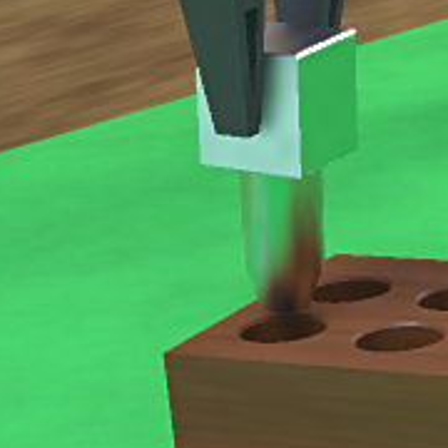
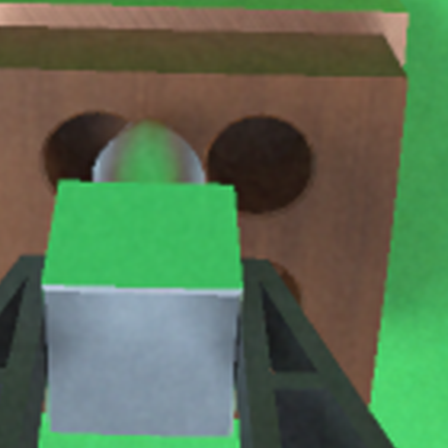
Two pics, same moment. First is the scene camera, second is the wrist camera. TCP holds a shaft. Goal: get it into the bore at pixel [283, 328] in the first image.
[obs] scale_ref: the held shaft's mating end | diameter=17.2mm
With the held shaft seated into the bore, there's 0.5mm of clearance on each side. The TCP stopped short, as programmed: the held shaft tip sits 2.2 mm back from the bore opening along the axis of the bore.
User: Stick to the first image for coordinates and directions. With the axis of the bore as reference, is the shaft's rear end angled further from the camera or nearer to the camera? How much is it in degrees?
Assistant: 3° nearer
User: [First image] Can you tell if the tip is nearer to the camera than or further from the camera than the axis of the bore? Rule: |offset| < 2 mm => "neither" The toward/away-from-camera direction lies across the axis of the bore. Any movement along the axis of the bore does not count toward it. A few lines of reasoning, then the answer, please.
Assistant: The first image: tip at (285, 304), bore at (283, 328)
The second image: tip at (149, 147), bore at (97, 164)
Let g be the gap along the axis, d the offset away from the first image's camera, and s the offset to the right in the first image
s ≈ 1.0 mm
In the first image it looks 4.9 mm out along the axis: 0.96 g + 0.29 d = 4.9
In the second image it looks 8.2 mm across the axis (right is positive): 0.77 d + 0.64 s = 8.2
Solving: g = 2.1 mm, d = 9.8 mm
=> further
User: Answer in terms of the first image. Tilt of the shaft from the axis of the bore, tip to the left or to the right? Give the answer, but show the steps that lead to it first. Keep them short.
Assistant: Tip at (285, 304)
50 mm back along its center line: (277, 73)
If it were straight, that would be at (259, 72)
The difference has a component of 16.9 px to the right
At about 4.88 px/mm, that's 16.9 / 4.88 = 3.5 mm
Its rear end leans asin(3.5 / 50) = 4° that way, so its tip points to the left
=> left
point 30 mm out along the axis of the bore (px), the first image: (267, 188)
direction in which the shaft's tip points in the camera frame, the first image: [0.02, 0.94, 0.33]
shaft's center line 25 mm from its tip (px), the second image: (146, 227)
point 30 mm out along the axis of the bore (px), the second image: (85, 248)
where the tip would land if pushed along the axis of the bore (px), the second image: (149, 142)
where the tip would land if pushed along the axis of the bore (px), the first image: (286, 314)
